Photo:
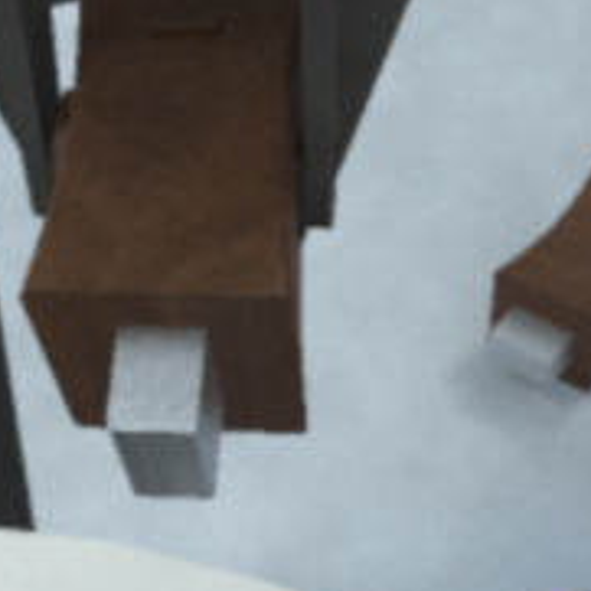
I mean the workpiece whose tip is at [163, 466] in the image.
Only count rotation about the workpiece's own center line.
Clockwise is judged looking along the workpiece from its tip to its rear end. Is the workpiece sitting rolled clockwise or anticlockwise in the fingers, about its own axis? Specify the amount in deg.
0.1 degrees clockwise

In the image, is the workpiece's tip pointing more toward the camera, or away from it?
toward
